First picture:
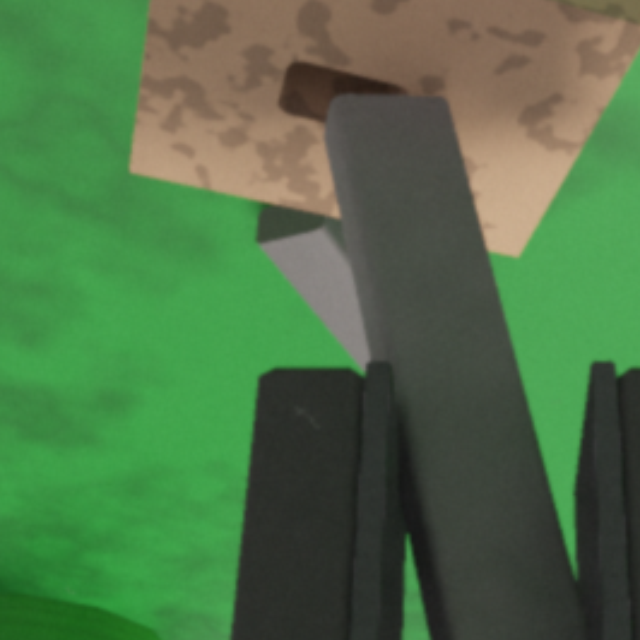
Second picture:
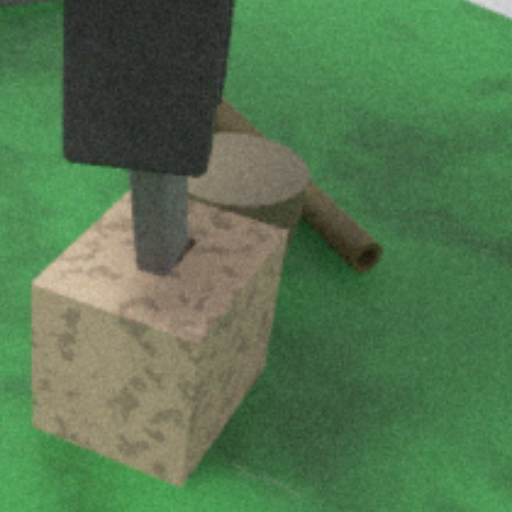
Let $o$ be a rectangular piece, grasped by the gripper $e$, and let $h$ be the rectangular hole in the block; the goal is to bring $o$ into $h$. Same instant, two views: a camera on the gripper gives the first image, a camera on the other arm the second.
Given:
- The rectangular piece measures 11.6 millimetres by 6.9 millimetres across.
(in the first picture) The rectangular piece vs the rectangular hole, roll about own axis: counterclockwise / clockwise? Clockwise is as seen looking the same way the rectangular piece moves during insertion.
counterclockwise

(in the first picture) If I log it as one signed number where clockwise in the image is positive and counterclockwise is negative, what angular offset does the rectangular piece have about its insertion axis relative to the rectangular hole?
-3°

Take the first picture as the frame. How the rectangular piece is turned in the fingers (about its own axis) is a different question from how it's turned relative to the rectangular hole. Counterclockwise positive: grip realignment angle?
+16°

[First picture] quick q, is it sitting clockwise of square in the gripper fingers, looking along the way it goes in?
yes

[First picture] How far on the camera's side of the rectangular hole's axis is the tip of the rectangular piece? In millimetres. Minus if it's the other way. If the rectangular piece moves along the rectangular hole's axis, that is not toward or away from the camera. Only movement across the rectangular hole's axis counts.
-0.5

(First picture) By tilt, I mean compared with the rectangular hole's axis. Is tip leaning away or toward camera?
toward

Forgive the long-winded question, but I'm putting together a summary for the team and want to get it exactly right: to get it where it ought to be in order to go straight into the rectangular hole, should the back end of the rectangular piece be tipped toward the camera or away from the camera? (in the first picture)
Toward
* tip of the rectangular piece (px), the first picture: (385, 120)
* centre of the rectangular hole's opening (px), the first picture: (343, 100)
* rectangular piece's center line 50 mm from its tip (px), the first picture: (502, 610)
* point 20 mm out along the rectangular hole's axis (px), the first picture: (330, 268)
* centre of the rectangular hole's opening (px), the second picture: (170, 248)
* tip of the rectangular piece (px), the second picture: (162, 252)
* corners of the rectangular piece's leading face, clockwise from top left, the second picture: (158, 228), (190, 237), (167, 278), (133, 268)
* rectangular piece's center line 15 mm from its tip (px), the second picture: (159, 194)
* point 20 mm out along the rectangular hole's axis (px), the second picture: (178, 156)
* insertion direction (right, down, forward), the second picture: [-0.03, 0.74, 0.68]
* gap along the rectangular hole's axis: 1.5 mm
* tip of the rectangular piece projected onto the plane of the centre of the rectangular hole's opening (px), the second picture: (161, 259)
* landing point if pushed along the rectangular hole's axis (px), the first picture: (386, 108)
